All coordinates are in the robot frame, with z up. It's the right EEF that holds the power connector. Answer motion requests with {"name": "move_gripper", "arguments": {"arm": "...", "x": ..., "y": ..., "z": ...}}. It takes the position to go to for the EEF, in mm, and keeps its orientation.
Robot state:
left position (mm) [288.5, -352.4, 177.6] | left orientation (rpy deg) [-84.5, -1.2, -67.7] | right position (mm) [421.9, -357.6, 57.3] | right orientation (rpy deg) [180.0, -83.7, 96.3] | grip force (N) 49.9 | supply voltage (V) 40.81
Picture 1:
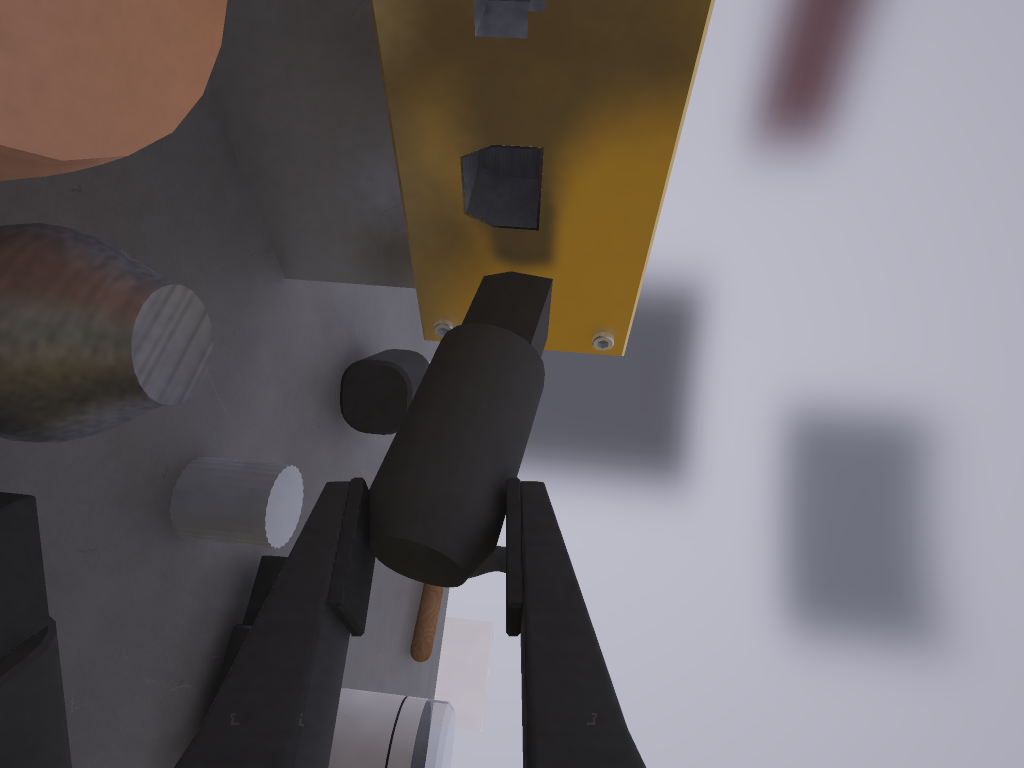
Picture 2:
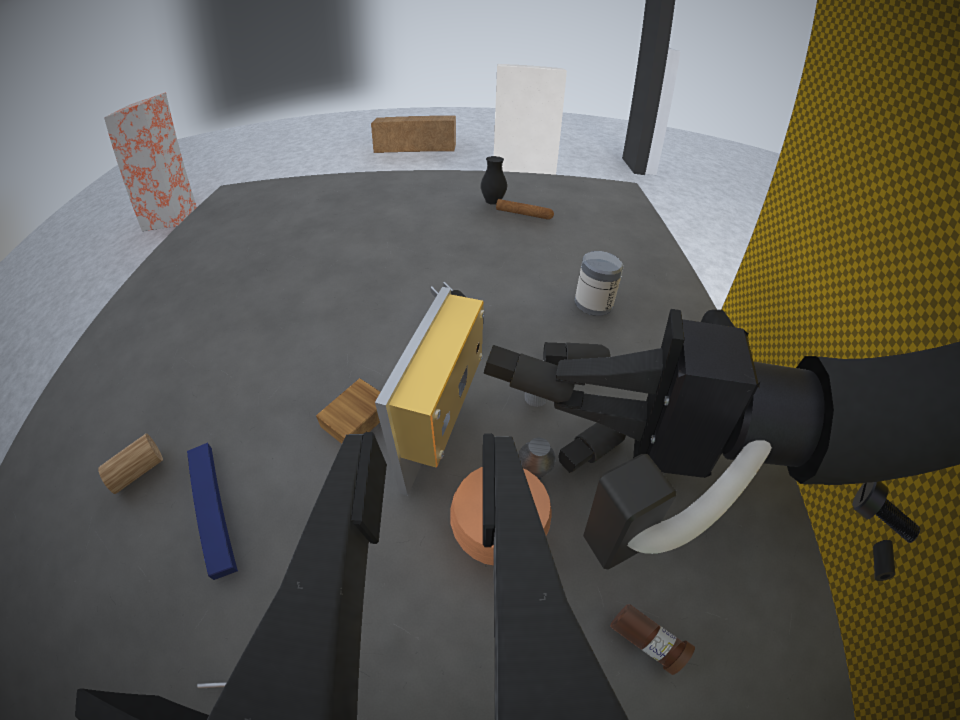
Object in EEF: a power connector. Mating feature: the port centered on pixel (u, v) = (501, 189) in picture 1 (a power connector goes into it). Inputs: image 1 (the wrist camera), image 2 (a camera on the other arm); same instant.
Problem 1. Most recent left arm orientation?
[-84.5, -1.2, -67.7]
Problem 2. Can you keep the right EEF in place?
{"name": "move_gripper", "arguments": {"arm": "right", "x": 421.9, "y": -357.6, "z": 57.3}}
